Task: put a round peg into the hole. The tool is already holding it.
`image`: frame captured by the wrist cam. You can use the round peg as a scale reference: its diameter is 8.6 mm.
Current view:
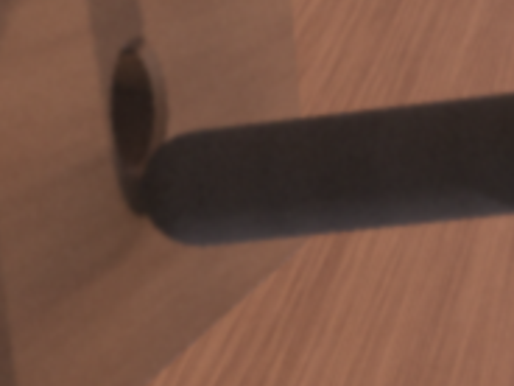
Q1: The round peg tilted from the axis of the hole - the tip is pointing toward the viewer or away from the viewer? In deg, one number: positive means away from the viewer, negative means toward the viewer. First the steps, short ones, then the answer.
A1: Tip at [147, 194]
20 mm back along its center line: [406, 165]
If it were straight, that would be at [412, 186]
The difference has a component of 4.4 px toward the viewer
At about 3.43 px/mm, that's 4.4 / 3.43 = 1.3 mm
Its back end leans asin(1.3 / 20) = 4° that way, so its tip points away from the viewer
Answer: +4

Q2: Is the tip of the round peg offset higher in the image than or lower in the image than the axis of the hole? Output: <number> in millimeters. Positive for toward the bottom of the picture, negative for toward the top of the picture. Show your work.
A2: Tip at [147, 194], hole at [140, 108]
Gap along the axis ≈ 0.2 mm
Pushed straight in, it lands at [144, 194]
Its miss has a component of 86.4 px toward the bottom of the picture
Scale that way ≈ 13.62 px/mm
Offset = 86.4 / 13.62 = 6.3 mm
Answer: +6.3

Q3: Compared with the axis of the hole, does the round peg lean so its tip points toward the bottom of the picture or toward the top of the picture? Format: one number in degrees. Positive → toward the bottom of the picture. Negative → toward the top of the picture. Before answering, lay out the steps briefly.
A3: Tip at [147, 194]
20 mm back along its center line: [406, 165]
If it were straight, that would be at [412, 186]
The difference has a component of 21.9 px toward the top of the picture
At about 14.02 px/mm, that's 21.9 / 14.02 = 1.6 mm
Its back end leans asin(1.6 / 20) = 5° that way, so its tip points toward the bottom of the picture
Answer: +5
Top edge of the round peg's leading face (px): [145, 167]
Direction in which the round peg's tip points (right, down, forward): [-0.97, 0.12, 0.20]
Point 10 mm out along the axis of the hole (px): [271, 103]
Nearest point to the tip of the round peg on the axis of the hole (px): [143, 107]
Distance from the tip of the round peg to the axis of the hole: 6.4 mm
